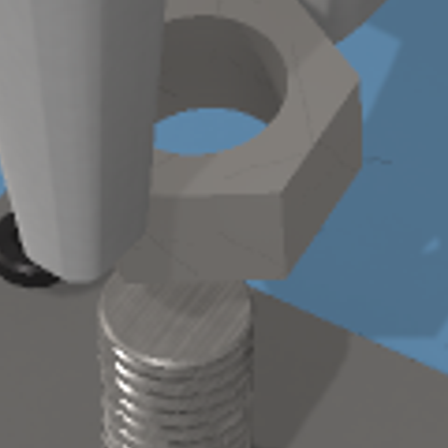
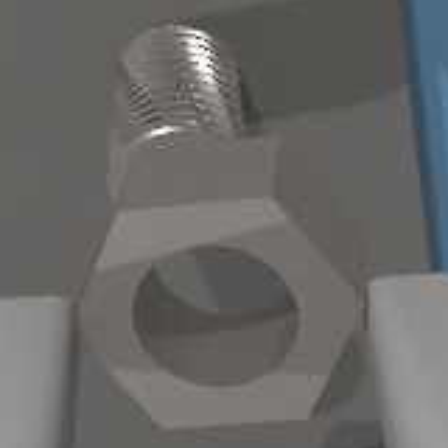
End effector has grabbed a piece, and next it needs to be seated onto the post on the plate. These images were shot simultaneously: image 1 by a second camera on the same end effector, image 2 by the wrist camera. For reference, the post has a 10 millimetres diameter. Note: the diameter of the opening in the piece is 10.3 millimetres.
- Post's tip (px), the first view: [176, 304]
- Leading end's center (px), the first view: [207, 175]
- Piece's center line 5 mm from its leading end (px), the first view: [201, 122]
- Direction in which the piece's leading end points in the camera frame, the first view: [0.07, 0.59, 0.80]
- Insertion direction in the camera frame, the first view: [0.00, 0.67, 0.74]
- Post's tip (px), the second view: [178, 189]
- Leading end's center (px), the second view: [227, 248]
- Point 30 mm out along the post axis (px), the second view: [184, 441]
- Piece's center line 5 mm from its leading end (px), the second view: [220, 288]
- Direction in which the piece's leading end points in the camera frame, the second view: [0.11, -0.49, 0.86]
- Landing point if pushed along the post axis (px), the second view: [223, 186]
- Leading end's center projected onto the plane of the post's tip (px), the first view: [205, 273]

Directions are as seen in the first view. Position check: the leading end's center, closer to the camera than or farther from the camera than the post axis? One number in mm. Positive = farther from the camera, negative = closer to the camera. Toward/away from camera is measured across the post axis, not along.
3

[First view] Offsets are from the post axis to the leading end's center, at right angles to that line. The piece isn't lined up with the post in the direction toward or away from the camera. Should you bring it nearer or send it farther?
Nearer

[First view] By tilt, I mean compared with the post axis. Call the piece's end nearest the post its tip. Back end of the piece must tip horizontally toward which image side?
Right

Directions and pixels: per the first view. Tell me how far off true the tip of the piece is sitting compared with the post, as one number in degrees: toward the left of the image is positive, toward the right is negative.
-4°

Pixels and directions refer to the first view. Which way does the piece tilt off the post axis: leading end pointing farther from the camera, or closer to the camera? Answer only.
Farther

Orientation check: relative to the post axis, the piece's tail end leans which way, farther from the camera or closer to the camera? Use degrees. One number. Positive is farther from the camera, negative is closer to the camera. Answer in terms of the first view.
-6
